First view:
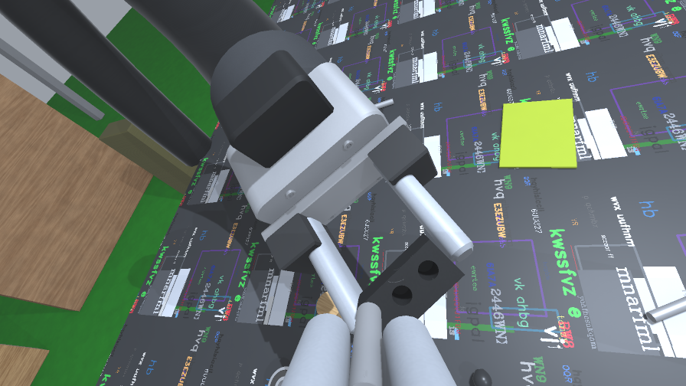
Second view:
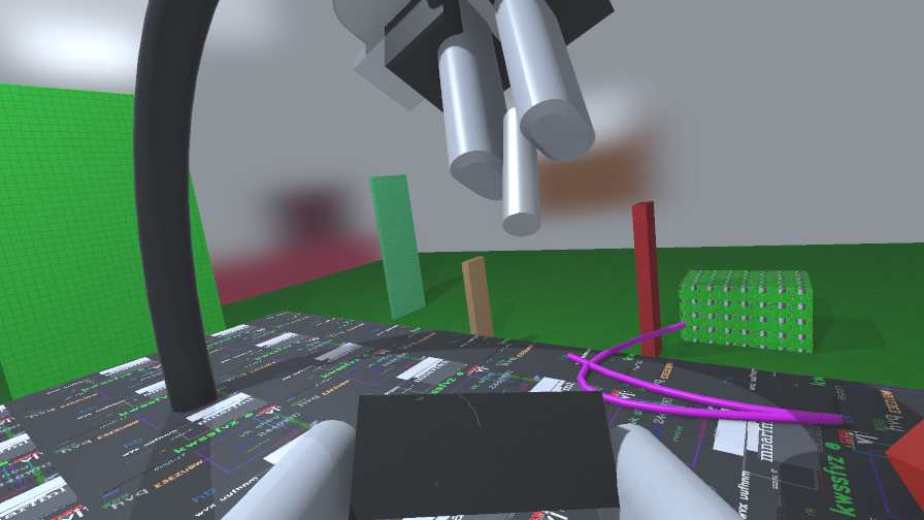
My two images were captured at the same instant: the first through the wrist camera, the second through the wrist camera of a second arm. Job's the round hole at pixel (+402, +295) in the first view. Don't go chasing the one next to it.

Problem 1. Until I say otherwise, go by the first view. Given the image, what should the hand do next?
Tilt the gripped peg's rear end 8° to the near side, pivoting on its tip. Shift the gripped peg 11.1 mm right and 5.5 mm to the far side. Then push it straight in.
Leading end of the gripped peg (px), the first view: [368, 313]
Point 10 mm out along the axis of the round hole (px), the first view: [404, 305]
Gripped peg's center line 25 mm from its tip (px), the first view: [365, 380]
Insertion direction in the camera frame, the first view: [0.09, -0.01, 1.00]
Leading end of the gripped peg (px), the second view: [521, 225]
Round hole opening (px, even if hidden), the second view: [494, 400]
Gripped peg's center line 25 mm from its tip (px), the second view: [519, 134]
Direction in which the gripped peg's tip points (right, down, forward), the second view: [-0.05, 0.82, -0.57]
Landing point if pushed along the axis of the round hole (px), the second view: [539, 387]
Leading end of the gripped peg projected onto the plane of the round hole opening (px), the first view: [370, 282]
